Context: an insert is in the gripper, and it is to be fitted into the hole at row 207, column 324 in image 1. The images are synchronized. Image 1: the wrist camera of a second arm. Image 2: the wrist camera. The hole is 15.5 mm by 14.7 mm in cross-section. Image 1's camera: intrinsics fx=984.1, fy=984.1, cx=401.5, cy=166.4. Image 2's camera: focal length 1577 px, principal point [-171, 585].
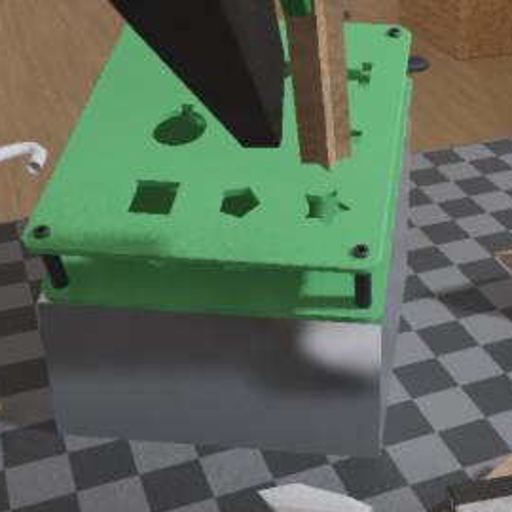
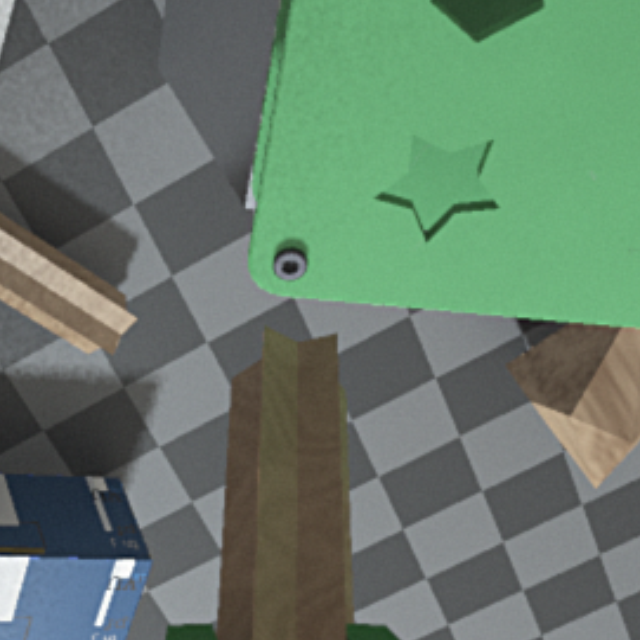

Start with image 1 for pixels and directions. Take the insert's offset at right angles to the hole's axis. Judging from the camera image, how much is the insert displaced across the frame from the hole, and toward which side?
1.4 mm toward the right

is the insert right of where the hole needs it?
yes

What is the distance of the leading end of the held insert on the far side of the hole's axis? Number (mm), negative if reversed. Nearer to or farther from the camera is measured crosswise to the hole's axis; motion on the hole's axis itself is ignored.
-17.9

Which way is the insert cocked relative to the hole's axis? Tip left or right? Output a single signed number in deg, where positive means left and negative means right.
0
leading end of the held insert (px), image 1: [325, 156]
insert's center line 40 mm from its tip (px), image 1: [313, 23]
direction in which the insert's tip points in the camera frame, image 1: [0.01, 0.72, 0.69]
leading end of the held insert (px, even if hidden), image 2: [291, 366]
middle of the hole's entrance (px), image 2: [440, 185]
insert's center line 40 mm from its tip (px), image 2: [289, 600]
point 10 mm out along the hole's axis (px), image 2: [445, 225]
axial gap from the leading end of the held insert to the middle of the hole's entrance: 36.3 mm
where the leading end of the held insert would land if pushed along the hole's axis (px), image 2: [293, 209]
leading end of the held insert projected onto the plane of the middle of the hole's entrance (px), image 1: [333, 253]
